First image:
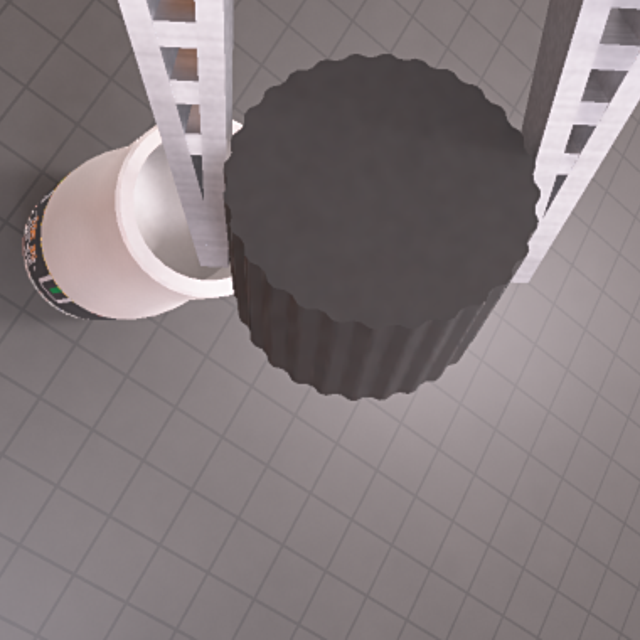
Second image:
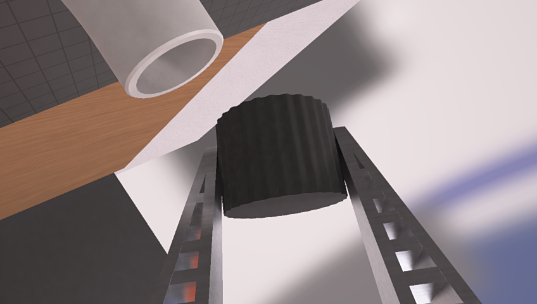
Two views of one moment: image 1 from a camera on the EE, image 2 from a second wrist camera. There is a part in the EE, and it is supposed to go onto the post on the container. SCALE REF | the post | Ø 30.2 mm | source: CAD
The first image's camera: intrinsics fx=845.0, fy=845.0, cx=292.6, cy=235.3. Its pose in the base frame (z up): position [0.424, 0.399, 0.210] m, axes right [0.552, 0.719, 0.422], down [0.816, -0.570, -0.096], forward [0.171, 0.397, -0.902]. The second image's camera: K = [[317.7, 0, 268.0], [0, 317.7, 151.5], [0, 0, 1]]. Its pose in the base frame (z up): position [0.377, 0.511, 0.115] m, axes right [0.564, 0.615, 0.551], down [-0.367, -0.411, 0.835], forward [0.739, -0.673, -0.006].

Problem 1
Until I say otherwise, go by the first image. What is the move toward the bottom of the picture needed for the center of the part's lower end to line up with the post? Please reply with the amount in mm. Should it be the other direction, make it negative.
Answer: -15.6
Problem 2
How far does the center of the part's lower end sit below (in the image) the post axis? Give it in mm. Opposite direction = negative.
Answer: 15.6
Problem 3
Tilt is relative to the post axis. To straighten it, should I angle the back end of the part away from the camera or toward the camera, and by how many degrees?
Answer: Away from the camera, 18 degrees
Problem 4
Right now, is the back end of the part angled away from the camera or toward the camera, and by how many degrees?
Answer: Toward the camera, 18 degrees
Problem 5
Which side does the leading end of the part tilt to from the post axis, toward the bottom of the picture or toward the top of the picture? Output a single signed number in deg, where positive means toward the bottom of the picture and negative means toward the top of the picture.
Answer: 26
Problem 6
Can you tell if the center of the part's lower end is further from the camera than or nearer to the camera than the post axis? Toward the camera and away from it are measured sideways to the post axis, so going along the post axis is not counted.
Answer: further
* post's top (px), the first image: (208, 204)
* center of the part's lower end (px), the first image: (359, 276)
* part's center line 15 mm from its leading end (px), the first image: (370, 227)
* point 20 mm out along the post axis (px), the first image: (256, 185)
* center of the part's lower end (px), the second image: (272, 122)
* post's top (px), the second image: (178, 67)
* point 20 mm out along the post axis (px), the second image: (218, 128)
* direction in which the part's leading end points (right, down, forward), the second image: [-0.14, -0.94, 0.32]
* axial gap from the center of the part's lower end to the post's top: 26.0 mm
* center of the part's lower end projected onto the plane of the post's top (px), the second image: (226, 53)
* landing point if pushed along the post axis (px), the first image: (282, 285)
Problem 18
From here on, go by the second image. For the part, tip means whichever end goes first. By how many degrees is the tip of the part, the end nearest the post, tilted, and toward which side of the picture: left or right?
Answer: 24° to the right
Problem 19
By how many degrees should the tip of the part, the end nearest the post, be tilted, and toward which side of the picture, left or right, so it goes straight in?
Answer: 24° to the left
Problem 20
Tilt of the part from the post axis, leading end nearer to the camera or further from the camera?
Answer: further
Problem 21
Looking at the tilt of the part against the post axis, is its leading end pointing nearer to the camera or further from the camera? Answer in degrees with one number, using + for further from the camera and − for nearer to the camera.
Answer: 20
